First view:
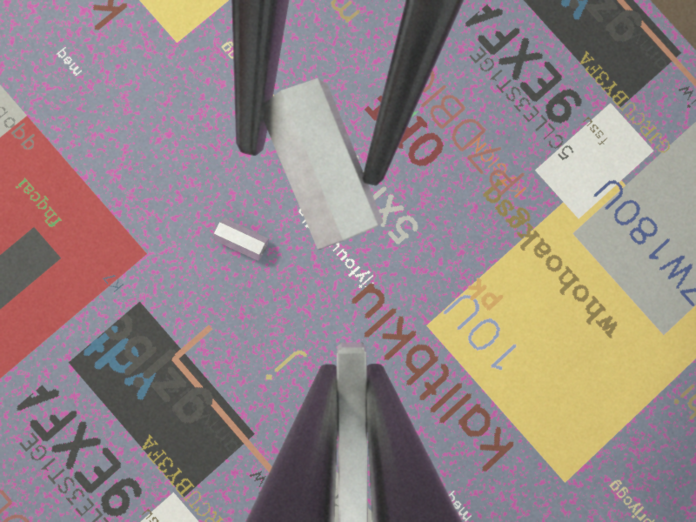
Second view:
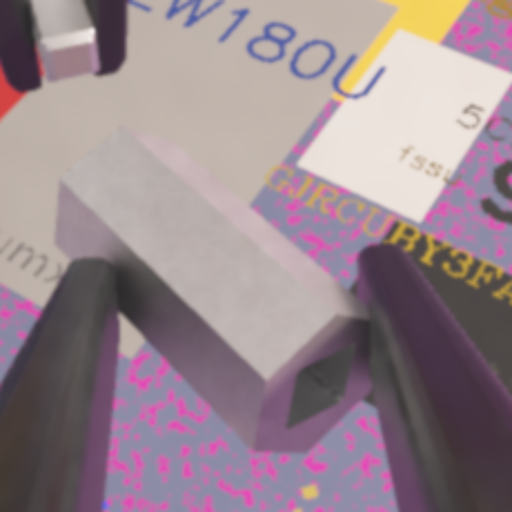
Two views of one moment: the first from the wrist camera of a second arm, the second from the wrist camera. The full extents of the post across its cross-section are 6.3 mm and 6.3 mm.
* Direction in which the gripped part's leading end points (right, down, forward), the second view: [-0.59, -0.43, 0.68]
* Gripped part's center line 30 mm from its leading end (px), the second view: (310,376)
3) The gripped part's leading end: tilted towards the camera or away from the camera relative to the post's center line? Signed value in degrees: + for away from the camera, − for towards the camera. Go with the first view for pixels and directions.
1
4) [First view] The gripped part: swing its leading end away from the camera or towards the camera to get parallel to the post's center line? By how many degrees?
Towards, 1°
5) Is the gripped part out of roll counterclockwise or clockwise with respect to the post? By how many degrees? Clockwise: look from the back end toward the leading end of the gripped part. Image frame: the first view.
Clockwise, 13°
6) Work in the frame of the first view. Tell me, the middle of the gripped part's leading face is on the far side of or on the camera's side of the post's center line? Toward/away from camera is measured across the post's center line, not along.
Camera's side
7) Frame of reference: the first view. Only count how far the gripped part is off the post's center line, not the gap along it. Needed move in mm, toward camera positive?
-1.4 mm
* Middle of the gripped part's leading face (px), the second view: (112,190)
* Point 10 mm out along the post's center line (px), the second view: (89,114)
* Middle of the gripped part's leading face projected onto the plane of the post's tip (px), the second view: (68,52)
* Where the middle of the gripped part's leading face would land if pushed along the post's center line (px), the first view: (352,346)
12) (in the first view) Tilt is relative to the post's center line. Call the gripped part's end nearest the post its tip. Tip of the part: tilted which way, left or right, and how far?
22° to the right
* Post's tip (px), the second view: (72,60)
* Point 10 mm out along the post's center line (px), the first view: (351,299)
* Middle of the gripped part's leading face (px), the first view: (351,236)
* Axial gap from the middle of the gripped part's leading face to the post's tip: 23.8 mm
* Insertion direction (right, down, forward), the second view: [-0.25, -0.55, 0.79]
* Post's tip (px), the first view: (351,345)
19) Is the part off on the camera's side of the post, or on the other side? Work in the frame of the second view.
the camera's side
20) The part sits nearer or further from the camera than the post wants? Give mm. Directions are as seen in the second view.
Nearer, 1.4 mm.
